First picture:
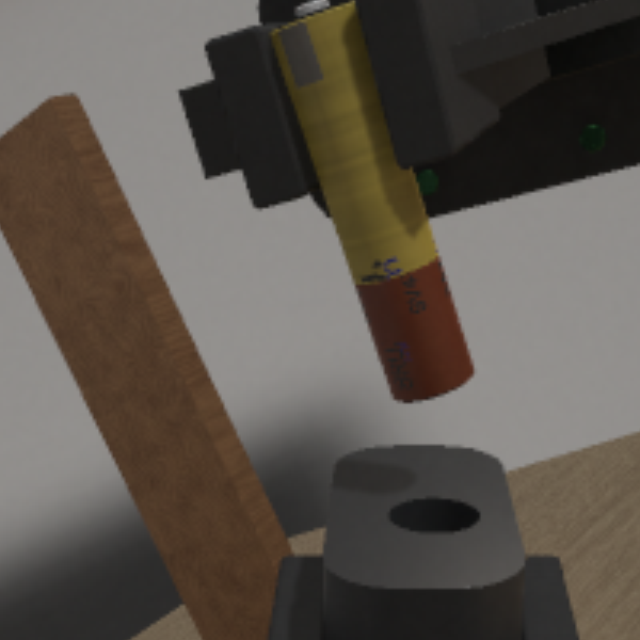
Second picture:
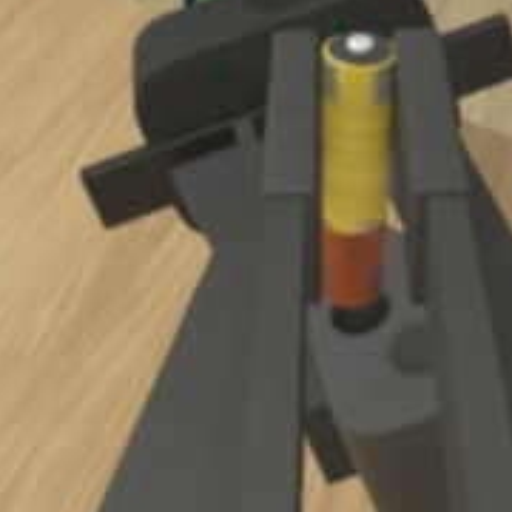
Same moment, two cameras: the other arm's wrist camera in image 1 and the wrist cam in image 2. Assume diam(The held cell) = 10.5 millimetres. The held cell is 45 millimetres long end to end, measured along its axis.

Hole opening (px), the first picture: (434,515)
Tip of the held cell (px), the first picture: (434,386)
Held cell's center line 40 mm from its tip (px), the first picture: (326,52)
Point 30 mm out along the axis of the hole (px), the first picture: (437,263)
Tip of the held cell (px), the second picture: (349,286)
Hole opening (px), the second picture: (360,310)
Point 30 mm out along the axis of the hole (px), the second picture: (311,180)
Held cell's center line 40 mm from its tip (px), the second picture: (359,72)
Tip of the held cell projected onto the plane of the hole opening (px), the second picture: (371,343)
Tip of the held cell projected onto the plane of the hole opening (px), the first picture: (433,491)
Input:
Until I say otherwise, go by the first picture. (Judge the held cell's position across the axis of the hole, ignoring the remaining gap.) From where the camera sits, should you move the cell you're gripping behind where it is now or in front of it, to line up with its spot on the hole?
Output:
In front
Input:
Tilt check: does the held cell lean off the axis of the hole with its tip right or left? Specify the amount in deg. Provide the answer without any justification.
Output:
Right, 17.9 deg
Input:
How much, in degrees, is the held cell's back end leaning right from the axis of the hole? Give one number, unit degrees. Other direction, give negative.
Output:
-17.9
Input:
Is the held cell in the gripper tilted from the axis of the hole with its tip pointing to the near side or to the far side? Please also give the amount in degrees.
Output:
Near side, 0.1 deg
